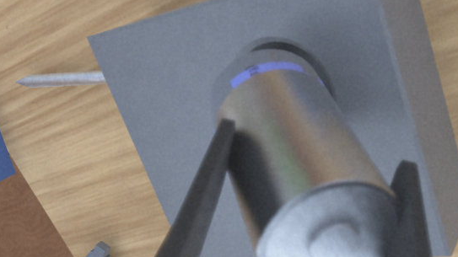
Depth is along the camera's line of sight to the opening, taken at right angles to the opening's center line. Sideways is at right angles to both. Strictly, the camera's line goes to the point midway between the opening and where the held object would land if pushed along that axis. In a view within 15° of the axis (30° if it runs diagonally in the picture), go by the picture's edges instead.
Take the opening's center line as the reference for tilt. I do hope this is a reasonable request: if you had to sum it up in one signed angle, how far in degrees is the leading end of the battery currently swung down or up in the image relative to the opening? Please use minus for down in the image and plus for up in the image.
+33°

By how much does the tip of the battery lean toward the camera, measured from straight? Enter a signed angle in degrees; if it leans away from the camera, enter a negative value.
-30°

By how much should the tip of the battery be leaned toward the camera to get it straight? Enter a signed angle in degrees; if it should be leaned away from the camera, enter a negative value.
30°

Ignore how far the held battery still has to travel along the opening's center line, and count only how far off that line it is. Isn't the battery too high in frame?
Yes

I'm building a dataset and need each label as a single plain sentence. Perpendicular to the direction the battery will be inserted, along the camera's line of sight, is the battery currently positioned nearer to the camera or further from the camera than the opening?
It is positioned nearer to the camera.

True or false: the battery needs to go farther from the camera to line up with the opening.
True

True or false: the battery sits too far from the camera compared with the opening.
False
